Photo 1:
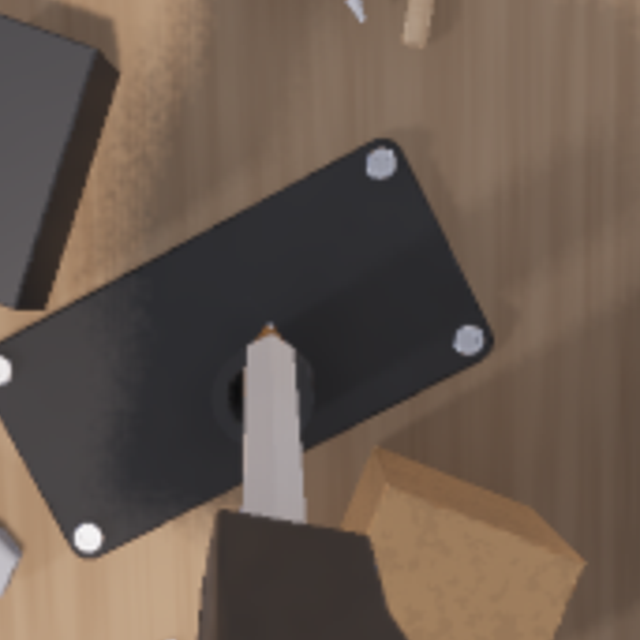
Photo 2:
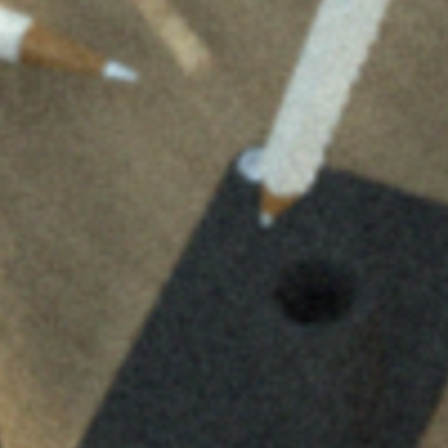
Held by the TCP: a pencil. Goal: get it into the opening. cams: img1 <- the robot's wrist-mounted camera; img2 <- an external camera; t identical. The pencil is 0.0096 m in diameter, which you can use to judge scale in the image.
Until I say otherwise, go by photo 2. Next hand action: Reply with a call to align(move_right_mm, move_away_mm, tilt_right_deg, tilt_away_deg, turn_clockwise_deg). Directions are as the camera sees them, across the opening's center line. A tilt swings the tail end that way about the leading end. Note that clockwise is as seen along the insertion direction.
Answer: align(7.0, -12.3, -11, 11, 0)
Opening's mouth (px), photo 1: (262, 398)
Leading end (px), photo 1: (268, 325)
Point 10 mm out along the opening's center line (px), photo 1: (260, 401)
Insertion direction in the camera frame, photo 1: [0.05, -0.17, 0.98]
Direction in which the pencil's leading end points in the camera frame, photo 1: [0.00, -0.43, 0.90]
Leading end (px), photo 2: (266, 221)
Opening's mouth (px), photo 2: (316, 289)
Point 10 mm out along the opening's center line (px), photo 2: (313, 255)
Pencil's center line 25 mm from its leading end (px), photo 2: (291, 160)
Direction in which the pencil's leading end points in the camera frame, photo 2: [-0.36, 0.44, 0.82]
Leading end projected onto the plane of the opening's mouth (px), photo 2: (266, 230)
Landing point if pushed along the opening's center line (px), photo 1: (269, 325)
